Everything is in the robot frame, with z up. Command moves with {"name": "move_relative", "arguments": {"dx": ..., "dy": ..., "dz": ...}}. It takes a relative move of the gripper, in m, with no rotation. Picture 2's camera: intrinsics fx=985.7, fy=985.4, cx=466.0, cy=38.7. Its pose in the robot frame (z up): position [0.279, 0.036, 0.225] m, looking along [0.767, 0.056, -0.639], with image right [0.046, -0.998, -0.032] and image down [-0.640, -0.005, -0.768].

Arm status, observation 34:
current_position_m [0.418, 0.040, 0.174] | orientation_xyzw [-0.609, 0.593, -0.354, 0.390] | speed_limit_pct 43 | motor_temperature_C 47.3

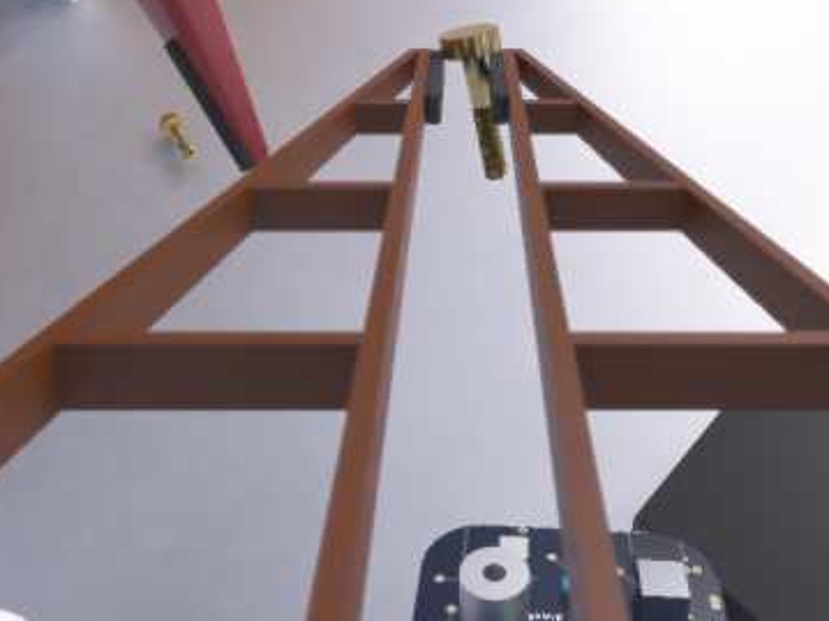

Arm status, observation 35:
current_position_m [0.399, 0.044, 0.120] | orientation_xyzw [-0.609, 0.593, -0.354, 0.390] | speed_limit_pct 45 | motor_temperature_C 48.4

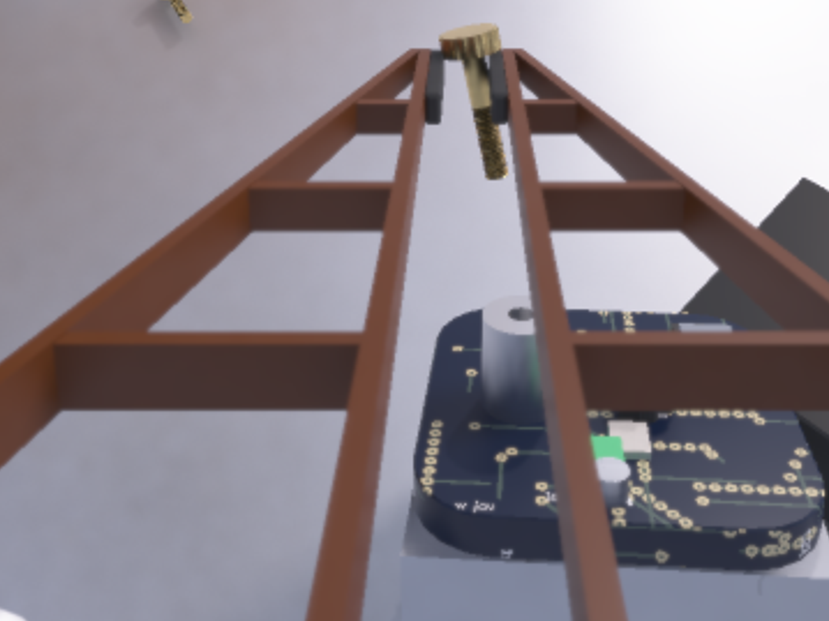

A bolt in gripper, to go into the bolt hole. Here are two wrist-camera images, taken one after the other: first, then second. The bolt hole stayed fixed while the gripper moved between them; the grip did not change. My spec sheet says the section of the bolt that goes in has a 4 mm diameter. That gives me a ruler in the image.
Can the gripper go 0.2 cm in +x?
{"name": "move_relative", "arguments": {"dx": 0.002, "dy": 0.000, "dz": 0.000}}

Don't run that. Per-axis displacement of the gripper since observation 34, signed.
[-0.019, 0.004, -0.054]
